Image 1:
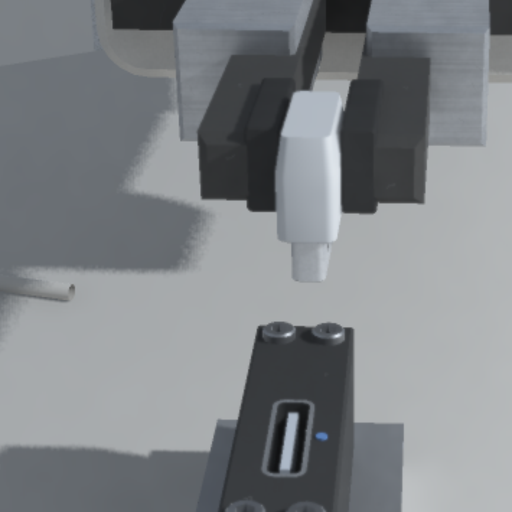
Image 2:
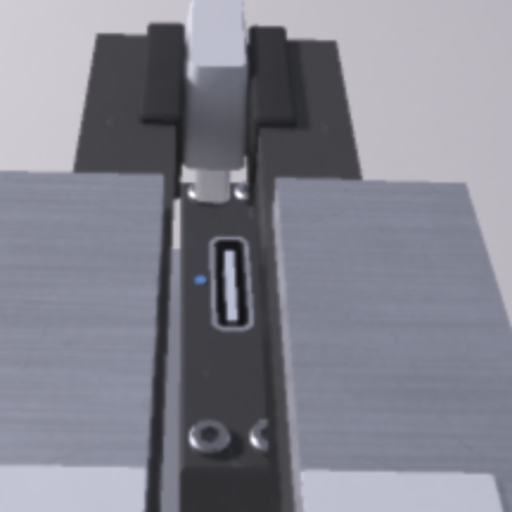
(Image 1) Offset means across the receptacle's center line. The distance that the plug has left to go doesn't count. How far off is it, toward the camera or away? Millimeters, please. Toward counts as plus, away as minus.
-5.4 mm
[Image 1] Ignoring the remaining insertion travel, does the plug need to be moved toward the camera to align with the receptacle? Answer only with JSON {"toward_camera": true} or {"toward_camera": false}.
{"toward_camera": true}
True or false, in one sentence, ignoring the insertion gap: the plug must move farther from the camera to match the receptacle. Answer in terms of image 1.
False, it must not move farther from the camera.
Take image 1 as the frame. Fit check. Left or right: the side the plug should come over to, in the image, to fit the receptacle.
Left
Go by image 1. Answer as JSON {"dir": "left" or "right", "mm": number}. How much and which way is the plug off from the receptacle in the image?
{"dir": "right", "mm": 4.9}
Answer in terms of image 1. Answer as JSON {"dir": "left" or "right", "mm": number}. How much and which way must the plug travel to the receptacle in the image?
{"dir": "left", "mm": 4.9}
